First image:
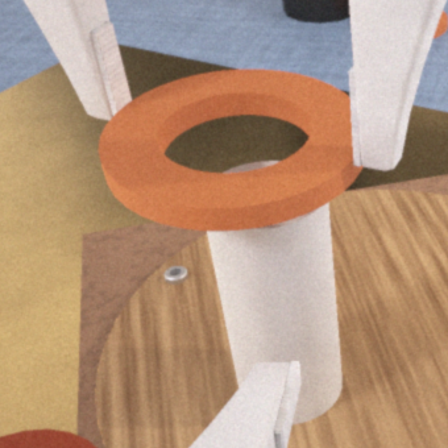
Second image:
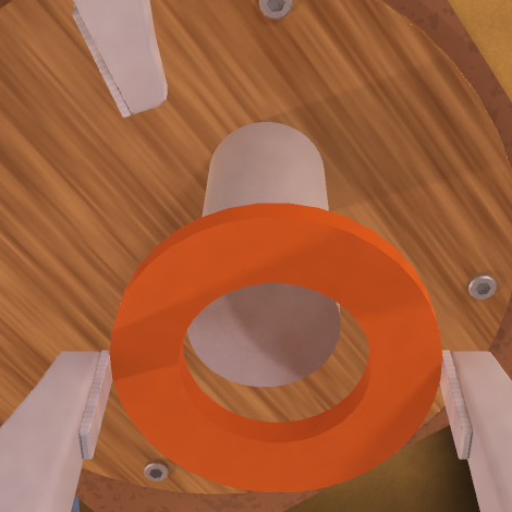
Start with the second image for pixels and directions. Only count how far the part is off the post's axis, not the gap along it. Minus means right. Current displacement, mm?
-2.0 mm
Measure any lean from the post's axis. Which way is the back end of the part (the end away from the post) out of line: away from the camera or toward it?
Toward it
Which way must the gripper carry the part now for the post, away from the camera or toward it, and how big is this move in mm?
Away from the camera, 3.8 mm.
